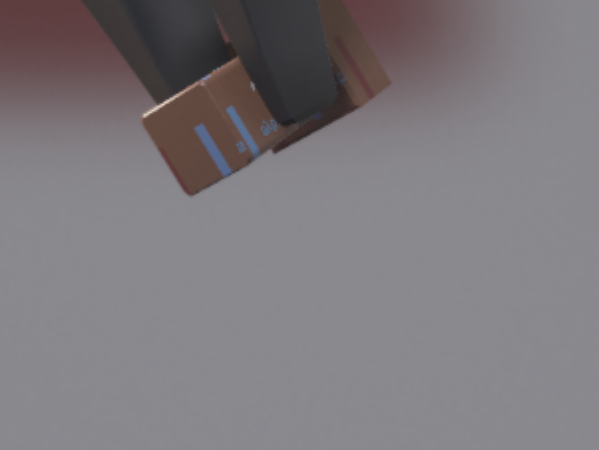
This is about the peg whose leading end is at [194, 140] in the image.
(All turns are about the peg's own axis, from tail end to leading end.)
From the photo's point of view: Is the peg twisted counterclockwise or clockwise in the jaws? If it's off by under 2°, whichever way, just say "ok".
counterclockwise
